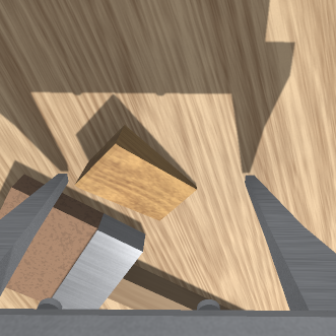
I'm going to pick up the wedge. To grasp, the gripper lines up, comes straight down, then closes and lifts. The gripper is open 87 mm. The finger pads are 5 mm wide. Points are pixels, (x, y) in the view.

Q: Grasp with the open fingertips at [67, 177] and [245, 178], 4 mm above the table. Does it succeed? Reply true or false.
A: true
